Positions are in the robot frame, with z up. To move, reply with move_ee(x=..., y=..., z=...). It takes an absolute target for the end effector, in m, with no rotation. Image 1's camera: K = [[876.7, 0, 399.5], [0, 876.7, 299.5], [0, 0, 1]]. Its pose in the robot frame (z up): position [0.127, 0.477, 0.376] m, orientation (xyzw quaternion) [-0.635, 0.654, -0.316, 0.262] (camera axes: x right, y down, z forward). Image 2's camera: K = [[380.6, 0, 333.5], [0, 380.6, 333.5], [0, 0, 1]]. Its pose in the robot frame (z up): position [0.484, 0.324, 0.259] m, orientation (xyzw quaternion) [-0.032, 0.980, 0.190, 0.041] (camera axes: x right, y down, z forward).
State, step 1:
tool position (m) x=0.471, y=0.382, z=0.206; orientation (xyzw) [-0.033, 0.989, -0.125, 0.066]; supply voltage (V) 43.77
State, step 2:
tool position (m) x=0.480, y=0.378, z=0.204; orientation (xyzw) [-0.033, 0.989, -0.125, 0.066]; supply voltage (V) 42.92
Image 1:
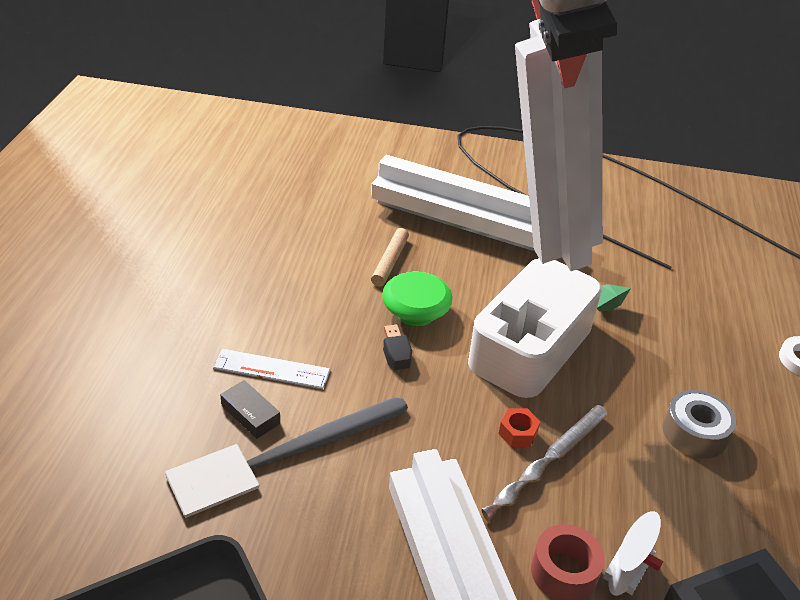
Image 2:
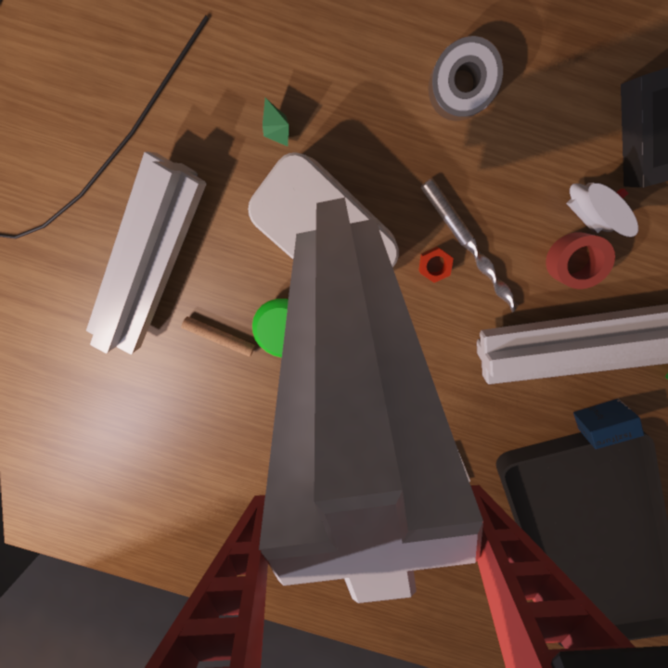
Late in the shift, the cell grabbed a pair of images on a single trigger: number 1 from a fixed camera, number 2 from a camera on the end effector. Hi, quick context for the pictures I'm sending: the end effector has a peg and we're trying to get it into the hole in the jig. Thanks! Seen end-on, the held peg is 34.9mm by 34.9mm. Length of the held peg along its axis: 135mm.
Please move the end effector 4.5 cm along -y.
move_ee(x=0.480, y=0.333, z=0.204)
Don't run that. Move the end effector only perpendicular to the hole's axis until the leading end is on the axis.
move_ee(x=0.477, y=0.395, z=0.204)
